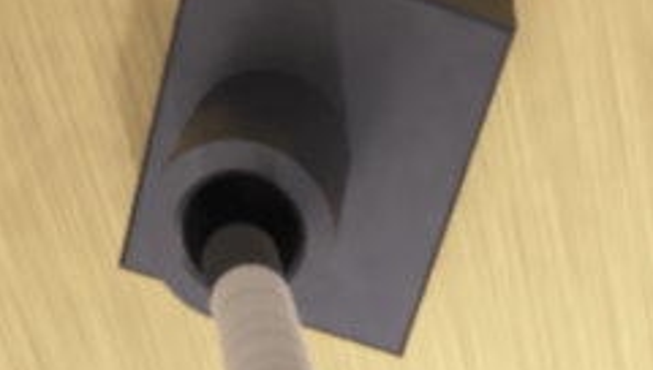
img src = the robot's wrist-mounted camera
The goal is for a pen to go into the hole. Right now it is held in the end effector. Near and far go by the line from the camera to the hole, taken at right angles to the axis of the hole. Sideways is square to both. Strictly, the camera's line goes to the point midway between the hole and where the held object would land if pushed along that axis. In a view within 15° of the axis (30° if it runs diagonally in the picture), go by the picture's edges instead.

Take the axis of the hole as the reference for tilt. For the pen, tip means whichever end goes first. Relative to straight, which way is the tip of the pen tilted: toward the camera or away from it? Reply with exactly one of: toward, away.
away
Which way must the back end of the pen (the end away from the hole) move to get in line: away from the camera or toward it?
Away from the camera
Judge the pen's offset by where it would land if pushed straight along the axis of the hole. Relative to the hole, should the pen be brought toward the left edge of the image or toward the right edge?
It should be brought toward the left edge.
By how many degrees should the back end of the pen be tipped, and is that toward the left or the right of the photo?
10.8°, toward the left.
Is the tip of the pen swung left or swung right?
It's swung left.
